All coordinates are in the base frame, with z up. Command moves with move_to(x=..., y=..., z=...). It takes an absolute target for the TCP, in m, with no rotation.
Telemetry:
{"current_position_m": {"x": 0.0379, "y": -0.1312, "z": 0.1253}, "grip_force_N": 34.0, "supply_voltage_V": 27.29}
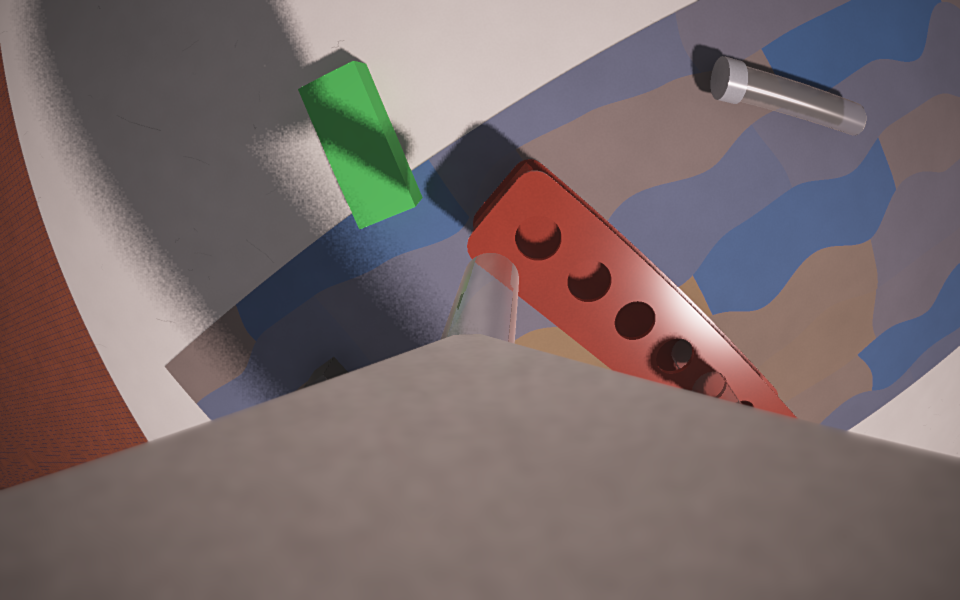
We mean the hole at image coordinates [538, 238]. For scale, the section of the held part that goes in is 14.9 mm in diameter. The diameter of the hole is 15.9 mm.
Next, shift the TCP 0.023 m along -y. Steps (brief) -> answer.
Now at {"x": 0.0379, "y": -0.1312, "z": 0.1253}
Move by {"x": 0.0000, "y": -0.0230, "z": 0.0000}
x: 0.0379 + 0.0000 = 0.0379
y: -0.1312 - 0.0230 = -0.1542
z: 0.1253 + 0.0000 = 0.1253
Final answer: move_to(x=0.0379, y=-0.1542, z=0.1253)
